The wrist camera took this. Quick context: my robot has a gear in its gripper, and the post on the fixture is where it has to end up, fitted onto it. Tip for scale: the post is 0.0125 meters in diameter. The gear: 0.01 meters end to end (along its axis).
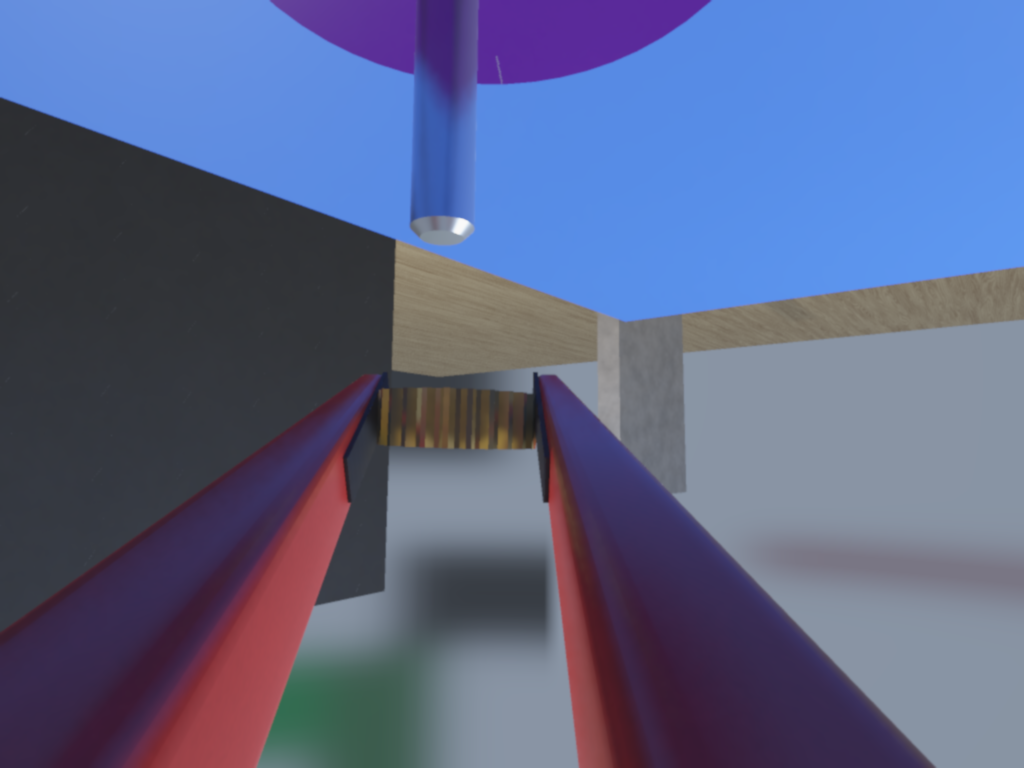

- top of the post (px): (442, 238)
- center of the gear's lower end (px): (458, 393)
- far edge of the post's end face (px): (442, 245)
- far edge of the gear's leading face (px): (457, 396)
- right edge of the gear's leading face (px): (528, 395)
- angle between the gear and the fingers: 63°
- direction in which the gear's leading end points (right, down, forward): [0.03, -1.00, 0.08]
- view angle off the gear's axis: 87°

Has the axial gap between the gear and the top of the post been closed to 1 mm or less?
no
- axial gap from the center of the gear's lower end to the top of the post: 29.6 mm
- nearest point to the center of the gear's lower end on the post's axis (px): (438, 391)
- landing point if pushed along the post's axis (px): (461, 243)

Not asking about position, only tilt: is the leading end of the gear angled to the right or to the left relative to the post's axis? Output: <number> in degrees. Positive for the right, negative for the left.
1

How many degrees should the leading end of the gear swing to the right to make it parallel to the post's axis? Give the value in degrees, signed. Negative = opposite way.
-1

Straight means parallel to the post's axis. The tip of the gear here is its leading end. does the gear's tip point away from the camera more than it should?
no

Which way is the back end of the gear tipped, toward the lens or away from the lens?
Away from the lens

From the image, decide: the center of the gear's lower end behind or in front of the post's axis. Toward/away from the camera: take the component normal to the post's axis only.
behind

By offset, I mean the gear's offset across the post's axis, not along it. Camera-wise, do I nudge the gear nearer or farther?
nearer

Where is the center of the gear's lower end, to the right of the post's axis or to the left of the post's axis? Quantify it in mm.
3.8 mm right

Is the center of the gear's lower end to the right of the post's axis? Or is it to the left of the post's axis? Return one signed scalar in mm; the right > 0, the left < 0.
3.8
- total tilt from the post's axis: 2°
